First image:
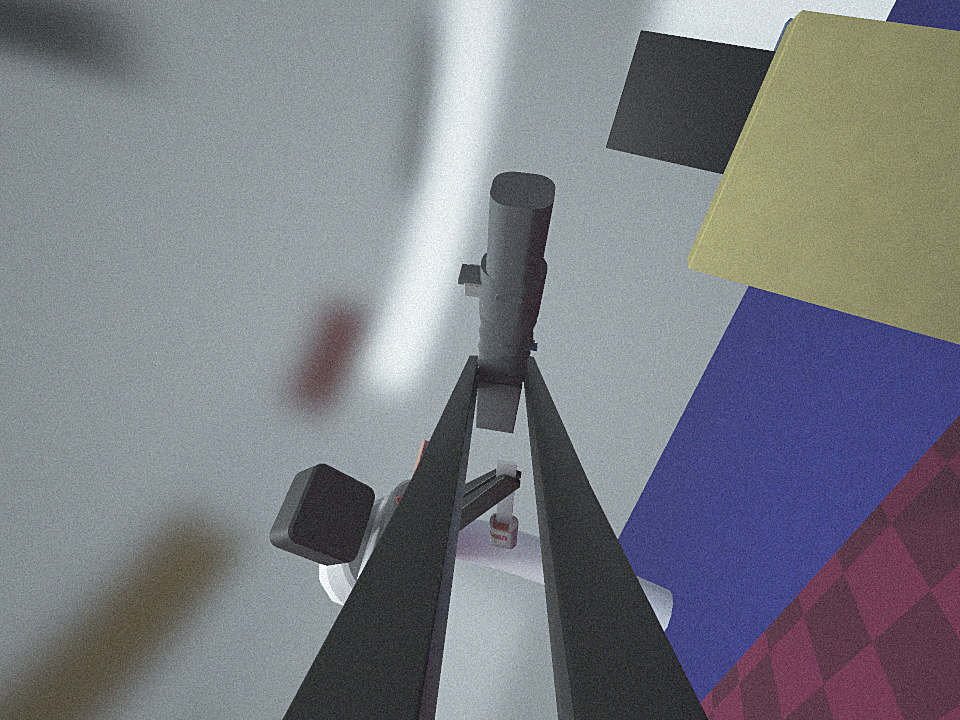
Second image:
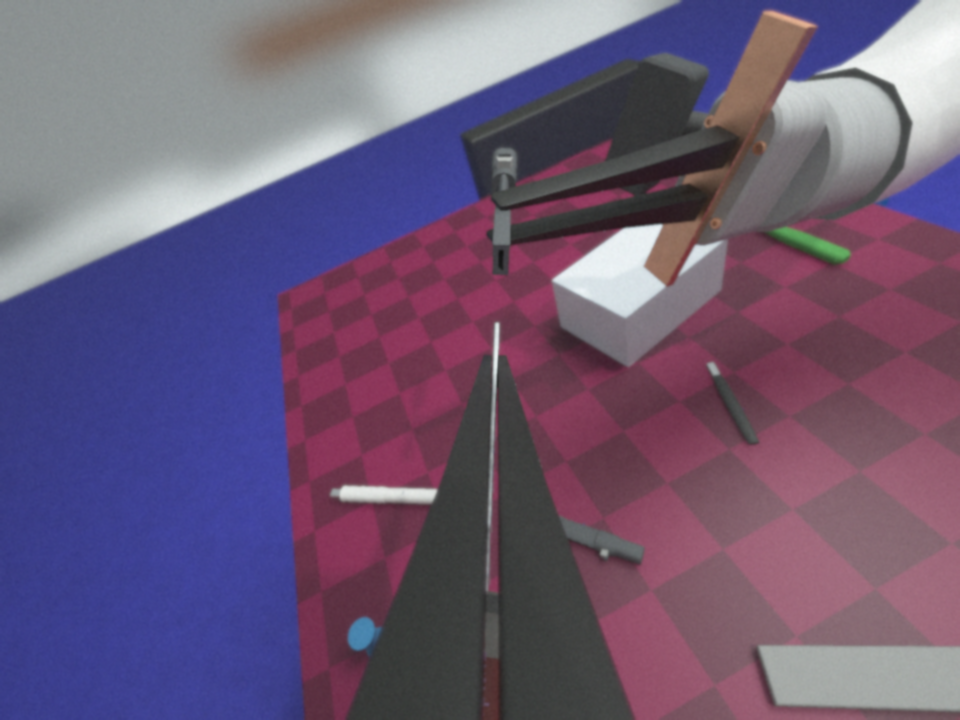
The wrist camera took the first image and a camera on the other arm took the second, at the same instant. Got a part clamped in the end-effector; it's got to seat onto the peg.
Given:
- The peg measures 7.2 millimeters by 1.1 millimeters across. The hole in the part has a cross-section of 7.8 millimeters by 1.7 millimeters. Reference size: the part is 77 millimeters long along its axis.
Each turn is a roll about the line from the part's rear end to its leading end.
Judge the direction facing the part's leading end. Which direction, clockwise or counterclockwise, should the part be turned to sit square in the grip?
Clockwise
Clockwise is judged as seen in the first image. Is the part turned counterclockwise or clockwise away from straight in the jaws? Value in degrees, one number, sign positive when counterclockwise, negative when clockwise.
-6.7
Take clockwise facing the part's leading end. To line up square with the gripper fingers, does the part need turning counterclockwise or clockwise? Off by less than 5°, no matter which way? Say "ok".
Clockwise
